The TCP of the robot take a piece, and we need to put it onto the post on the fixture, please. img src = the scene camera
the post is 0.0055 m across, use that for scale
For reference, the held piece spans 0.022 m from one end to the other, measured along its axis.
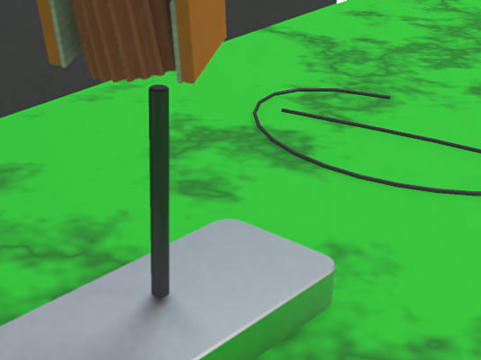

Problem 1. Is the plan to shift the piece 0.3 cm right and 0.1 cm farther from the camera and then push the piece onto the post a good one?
No. Swing the piece's tail end 12 degrees right, pivoting on its bottom. Then make that move, and slide it straight on.
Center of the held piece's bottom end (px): (146, 61)
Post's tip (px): (158, 86)
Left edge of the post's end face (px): (150, 86)
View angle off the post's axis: 73 degrees
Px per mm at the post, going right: 3.9
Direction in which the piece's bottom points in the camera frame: [0.17, 0.86, 0.47]
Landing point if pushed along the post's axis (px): (146, 88)
